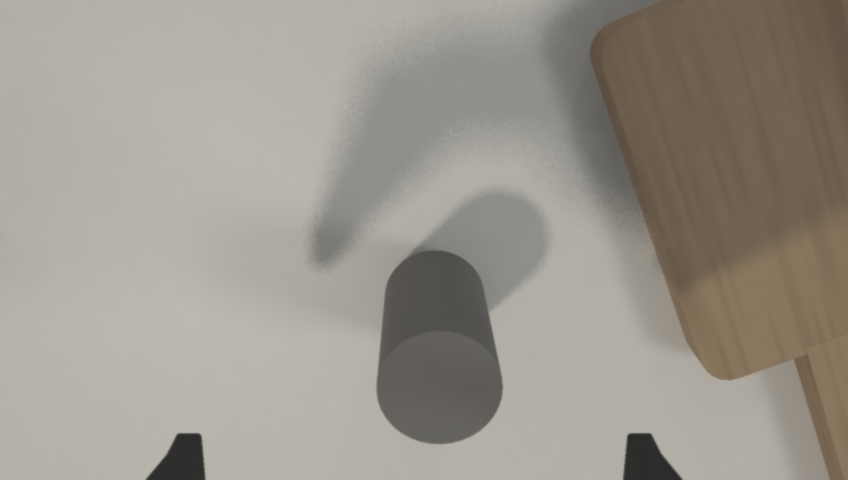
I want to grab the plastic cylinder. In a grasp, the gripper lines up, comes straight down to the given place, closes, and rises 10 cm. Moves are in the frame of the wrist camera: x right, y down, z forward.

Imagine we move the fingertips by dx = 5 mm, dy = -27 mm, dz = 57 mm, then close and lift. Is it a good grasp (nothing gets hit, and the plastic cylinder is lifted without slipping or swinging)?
Yes

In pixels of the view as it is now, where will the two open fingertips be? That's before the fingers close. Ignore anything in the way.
(279, 302) and (593, 303)

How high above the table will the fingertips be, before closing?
5 mm

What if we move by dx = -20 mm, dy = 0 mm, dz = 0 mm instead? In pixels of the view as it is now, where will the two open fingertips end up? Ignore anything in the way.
(104, 456) and (525, 456)

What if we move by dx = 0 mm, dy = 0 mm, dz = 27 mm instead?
(234, 424) and (596, 424)

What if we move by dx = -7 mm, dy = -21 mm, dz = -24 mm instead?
(128, 369) and (617, 369)

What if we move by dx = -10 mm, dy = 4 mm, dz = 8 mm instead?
(164, 466) and (566, 466)

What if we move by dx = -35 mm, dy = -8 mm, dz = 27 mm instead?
(83, 391) and (446, 391)

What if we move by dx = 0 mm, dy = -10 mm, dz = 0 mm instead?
(204, 407) and (624, 407)
